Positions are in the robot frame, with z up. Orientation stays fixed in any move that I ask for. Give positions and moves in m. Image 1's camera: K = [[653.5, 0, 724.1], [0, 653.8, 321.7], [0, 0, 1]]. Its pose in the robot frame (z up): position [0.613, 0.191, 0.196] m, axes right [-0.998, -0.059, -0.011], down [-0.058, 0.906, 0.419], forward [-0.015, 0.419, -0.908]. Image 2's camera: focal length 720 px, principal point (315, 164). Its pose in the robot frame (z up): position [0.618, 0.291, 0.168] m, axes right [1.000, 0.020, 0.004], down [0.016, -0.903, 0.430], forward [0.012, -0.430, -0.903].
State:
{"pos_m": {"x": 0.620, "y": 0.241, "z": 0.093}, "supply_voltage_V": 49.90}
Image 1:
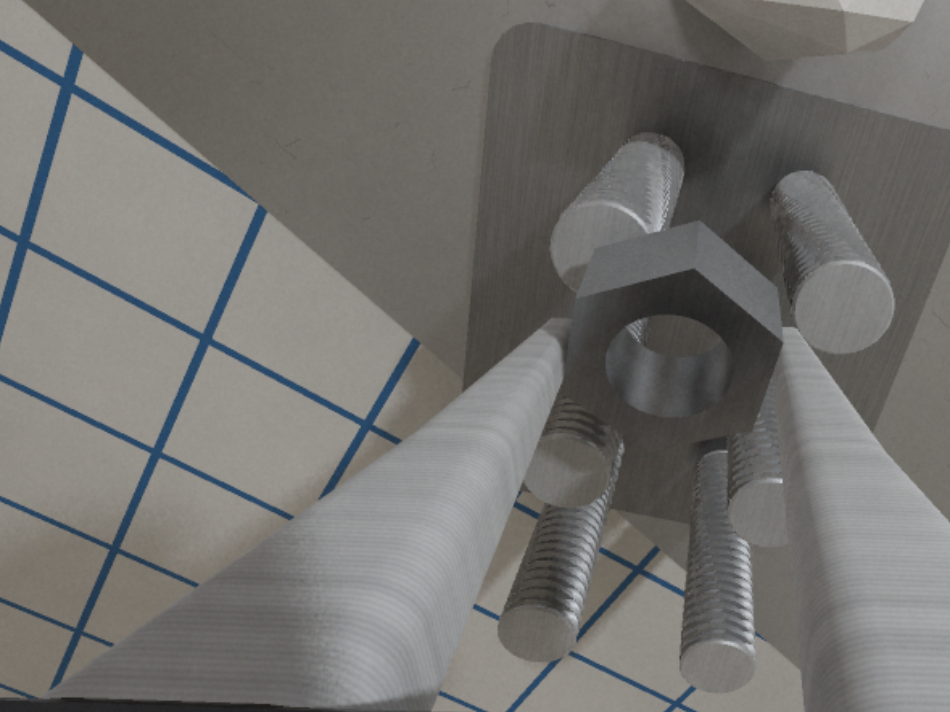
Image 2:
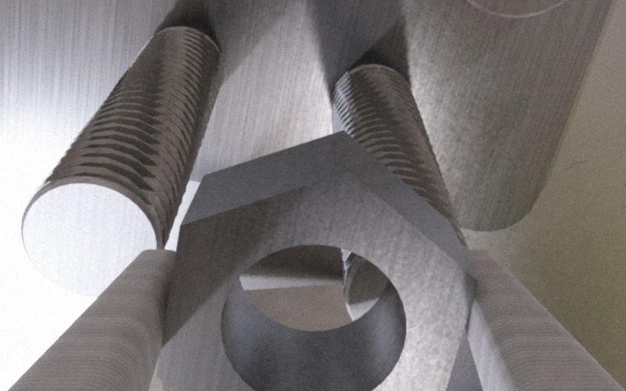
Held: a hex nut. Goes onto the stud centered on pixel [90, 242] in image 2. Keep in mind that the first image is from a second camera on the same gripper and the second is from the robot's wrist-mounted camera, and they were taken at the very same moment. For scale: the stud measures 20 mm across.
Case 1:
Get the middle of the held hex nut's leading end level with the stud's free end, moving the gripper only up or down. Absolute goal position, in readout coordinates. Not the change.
{"x": 0.620, "y": 0.241, "z": 0.088}
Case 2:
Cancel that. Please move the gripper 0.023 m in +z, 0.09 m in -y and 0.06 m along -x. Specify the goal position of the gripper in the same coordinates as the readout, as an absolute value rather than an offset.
{"x": 0.560, "y": 0.151, "z": 0.116}
